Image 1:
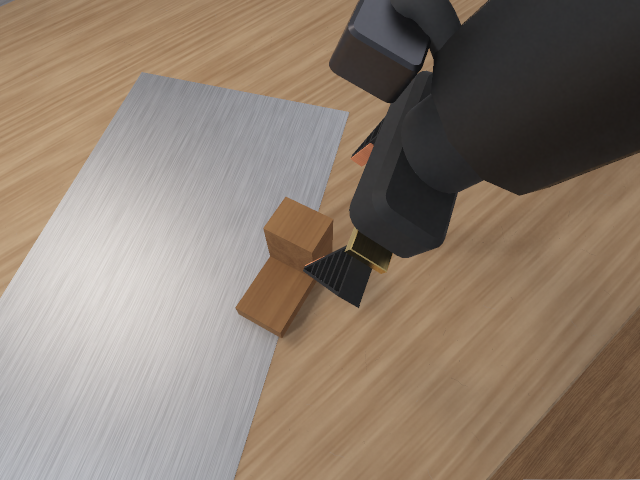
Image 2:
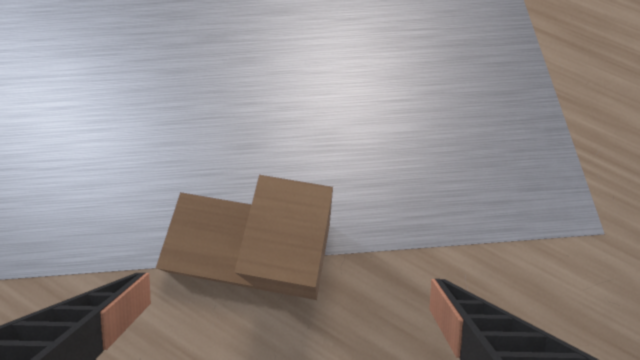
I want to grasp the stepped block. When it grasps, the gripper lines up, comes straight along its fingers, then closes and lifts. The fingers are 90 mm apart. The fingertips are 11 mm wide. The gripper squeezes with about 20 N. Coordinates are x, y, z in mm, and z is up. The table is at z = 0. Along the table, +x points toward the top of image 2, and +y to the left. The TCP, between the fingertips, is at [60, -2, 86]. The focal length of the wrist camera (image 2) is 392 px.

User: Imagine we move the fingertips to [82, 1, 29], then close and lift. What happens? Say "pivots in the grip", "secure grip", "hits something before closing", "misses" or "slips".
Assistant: secure grip
